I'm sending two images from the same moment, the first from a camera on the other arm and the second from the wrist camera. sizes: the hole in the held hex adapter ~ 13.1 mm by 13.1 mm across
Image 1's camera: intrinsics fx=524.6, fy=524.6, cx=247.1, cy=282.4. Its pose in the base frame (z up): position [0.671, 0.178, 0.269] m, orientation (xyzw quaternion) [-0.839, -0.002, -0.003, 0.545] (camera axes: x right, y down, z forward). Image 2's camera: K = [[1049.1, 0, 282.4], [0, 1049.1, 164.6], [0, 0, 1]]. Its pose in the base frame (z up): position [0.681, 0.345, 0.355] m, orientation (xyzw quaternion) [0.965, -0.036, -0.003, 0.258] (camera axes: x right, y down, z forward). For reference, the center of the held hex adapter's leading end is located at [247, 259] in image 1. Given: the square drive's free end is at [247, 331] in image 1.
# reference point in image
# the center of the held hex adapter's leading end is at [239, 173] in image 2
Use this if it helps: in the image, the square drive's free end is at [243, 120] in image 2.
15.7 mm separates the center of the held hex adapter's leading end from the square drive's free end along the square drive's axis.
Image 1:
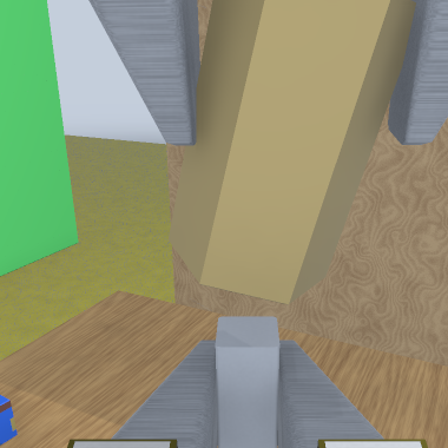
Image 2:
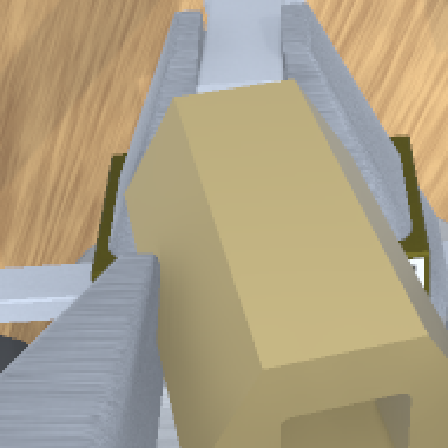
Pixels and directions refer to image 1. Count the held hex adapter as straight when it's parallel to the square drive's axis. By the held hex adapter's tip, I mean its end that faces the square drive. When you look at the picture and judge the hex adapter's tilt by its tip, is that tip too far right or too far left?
The tip is too far left.
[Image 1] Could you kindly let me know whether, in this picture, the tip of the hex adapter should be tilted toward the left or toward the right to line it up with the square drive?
The tip should be tilted toward the right.
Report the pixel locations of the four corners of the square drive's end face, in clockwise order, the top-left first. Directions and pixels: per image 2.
[195, 85], [282, 79], [288, 155], [205, 160]
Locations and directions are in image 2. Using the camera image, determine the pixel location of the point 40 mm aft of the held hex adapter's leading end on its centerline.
[321, 385]
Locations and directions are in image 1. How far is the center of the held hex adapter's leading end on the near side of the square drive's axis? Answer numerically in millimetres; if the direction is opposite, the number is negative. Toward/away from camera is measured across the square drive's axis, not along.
-0.2
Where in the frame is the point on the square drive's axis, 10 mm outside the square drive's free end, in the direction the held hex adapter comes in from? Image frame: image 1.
[247, 286]
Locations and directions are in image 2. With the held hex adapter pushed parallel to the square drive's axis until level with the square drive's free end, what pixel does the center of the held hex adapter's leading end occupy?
[243, 119]
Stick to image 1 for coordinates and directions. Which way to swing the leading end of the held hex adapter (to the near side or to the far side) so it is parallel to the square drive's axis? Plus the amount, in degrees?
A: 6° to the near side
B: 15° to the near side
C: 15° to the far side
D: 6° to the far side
A
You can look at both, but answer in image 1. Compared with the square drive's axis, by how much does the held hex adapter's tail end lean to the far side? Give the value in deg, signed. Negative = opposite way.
-6
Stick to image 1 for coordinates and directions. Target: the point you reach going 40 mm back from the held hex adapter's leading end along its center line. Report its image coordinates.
[307, 40]
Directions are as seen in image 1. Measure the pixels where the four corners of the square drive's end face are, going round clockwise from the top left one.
[218, 316], [276, 316], [280, 346], [215, 346]
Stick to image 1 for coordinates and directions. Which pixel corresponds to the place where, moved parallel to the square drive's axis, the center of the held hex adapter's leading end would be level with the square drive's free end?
[247, 330]
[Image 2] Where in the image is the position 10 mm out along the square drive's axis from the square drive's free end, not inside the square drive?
[241, 153]
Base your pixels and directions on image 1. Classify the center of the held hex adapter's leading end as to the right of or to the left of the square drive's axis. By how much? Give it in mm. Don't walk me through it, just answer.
0.0 mm
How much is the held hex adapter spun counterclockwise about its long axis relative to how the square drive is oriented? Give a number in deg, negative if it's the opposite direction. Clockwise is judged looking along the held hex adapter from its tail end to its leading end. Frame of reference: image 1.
-2
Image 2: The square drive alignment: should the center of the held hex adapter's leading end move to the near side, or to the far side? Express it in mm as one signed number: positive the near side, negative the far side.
-0.2
